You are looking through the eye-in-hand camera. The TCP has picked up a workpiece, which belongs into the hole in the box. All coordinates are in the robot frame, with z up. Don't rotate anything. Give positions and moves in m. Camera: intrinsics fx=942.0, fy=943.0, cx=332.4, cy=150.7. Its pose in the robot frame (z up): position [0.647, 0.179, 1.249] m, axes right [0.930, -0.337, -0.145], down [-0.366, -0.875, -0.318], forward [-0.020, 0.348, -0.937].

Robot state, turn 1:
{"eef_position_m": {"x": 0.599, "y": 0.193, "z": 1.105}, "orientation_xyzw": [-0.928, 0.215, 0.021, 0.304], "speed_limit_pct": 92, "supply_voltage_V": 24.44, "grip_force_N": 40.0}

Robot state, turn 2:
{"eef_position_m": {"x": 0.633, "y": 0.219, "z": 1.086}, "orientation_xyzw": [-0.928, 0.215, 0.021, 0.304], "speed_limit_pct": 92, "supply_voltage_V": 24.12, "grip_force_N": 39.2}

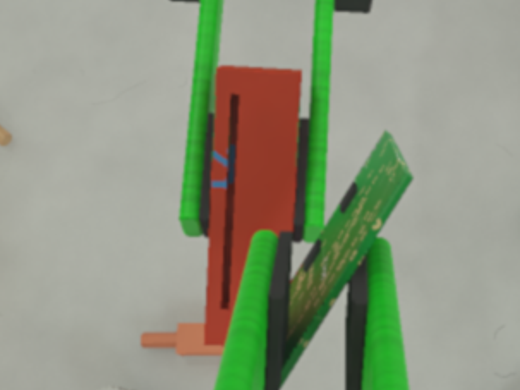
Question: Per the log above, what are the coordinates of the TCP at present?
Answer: {"x": 0.633, "y": 0.219, "z": 1.086}
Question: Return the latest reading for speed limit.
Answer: 92%
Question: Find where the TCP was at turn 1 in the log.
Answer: {"x": 0.599, "y": 0.193, "z": 1.105}
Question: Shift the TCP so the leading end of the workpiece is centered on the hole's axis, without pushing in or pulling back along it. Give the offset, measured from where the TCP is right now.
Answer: {"x": -0.019, "y": 0.010, "z": 0.005}
